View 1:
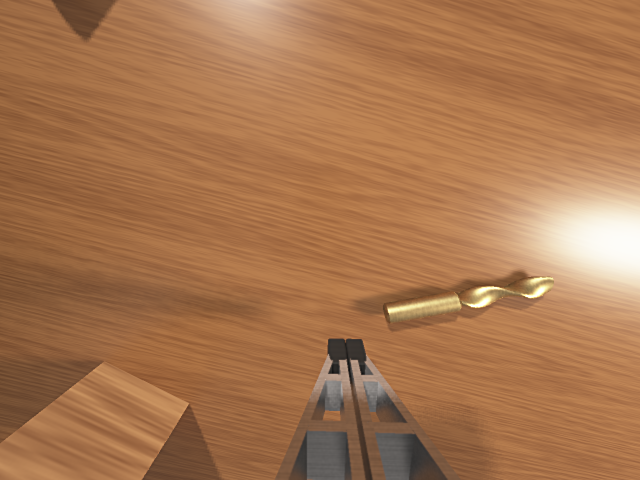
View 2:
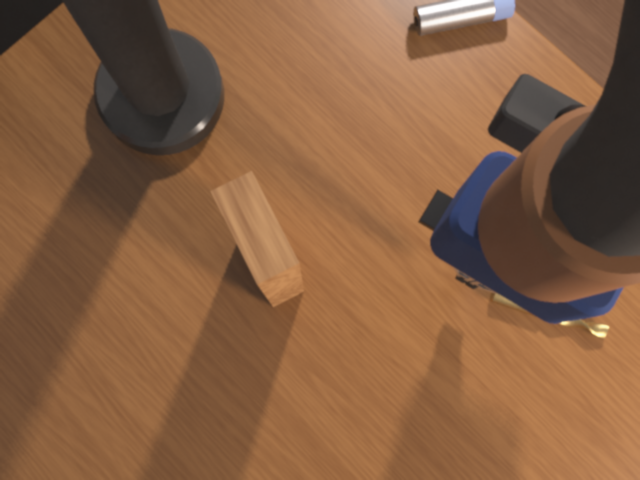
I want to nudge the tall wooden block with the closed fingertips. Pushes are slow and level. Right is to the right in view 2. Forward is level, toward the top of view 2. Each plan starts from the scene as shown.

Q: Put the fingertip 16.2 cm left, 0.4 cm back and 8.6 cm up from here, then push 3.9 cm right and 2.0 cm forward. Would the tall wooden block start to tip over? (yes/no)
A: yes

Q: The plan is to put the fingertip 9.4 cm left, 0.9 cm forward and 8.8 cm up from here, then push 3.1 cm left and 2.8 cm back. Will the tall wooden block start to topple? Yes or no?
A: Yes

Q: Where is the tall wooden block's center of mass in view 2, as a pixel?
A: (264, 248)

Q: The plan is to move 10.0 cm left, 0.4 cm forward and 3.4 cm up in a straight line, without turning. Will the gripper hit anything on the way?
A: Yes

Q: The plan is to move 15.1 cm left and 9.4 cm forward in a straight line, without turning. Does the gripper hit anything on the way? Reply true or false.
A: false
